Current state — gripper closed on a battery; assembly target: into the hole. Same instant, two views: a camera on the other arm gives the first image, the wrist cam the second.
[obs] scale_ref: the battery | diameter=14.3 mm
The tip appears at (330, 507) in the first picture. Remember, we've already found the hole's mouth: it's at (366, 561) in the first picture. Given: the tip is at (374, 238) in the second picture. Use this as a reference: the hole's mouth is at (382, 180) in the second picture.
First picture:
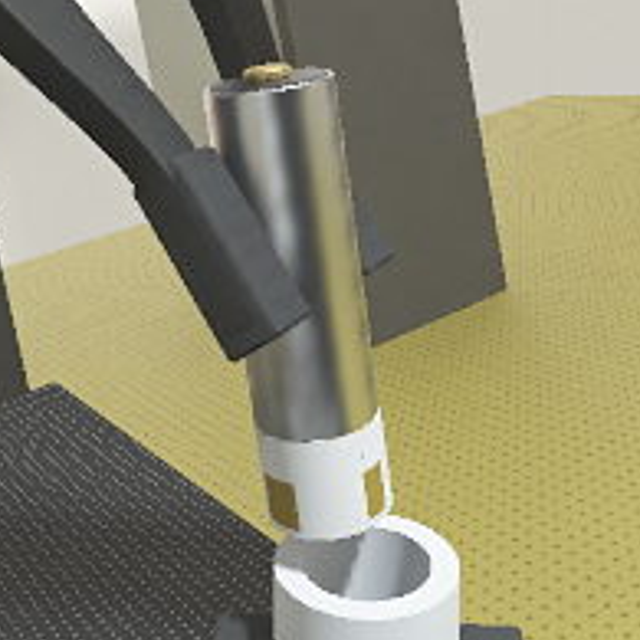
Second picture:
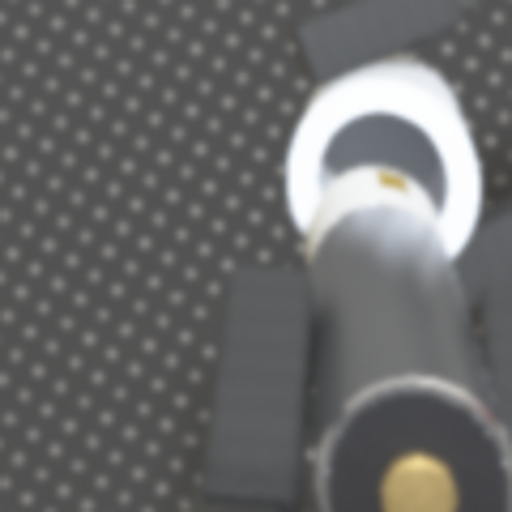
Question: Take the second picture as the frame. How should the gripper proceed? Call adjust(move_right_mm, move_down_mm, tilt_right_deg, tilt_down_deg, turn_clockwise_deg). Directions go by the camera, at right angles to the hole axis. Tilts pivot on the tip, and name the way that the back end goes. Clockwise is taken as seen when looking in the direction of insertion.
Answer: adjust(1.0, -4.8, -4, -6, 0)
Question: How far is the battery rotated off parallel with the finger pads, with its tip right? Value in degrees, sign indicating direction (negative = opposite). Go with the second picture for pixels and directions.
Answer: -4.2
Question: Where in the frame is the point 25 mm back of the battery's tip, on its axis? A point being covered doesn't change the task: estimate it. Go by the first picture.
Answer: (300, 299)
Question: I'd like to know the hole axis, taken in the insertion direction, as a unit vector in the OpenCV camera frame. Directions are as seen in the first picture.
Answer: [0.01, 0.99, 0.13]
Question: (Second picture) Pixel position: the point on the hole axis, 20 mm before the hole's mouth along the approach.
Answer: (381, 220)
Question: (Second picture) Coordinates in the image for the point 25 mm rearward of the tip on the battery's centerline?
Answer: (391, 338)
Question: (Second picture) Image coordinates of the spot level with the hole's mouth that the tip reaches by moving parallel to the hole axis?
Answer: (375, 227)
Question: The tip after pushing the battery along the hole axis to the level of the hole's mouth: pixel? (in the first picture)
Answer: (330, 546)
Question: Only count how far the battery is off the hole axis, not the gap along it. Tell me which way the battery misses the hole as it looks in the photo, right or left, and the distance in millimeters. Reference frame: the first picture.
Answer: Left, 4.0 millimeters
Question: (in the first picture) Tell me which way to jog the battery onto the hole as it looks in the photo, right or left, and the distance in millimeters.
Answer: Right, 4.0 millimeters
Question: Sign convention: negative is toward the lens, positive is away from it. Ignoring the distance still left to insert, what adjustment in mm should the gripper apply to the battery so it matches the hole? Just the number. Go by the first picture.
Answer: -2.8
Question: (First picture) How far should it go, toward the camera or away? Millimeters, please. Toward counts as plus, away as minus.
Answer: +2.8 mm
